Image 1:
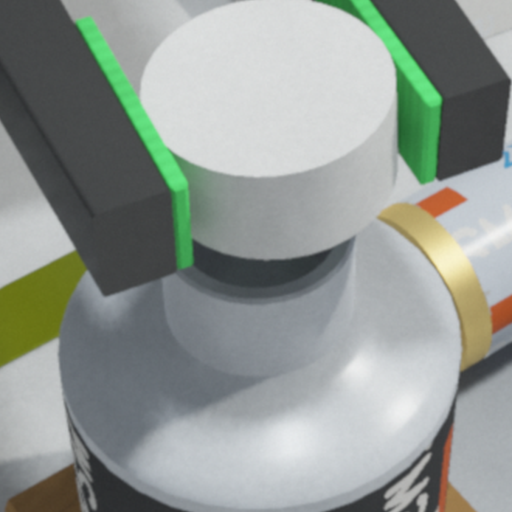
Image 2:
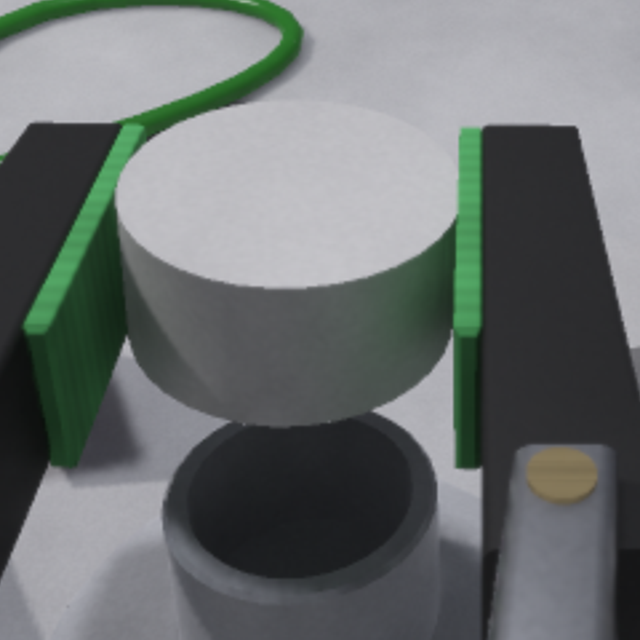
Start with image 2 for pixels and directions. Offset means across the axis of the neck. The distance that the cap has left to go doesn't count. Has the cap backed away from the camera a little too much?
Yes
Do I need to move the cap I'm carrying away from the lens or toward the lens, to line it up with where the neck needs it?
I need to move it toward the lens.
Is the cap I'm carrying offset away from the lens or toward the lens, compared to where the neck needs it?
It's offset away from the lens.
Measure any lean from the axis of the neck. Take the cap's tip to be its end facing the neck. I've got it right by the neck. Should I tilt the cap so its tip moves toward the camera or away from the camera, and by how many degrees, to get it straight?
Tip toward the camera, 2°
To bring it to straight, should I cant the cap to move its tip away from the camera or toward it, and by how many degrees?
Tip toward the camera, 2°
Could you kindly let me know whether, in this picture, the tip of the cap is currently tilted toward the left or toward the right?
The tip is tilted toward the left.
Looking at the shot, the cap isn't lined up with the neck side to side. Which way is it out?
Right
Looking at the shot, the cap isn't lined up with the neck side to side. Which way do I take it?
Left
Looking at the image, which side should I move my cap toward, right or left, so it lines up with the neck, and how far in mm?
Left, 0.6 mm
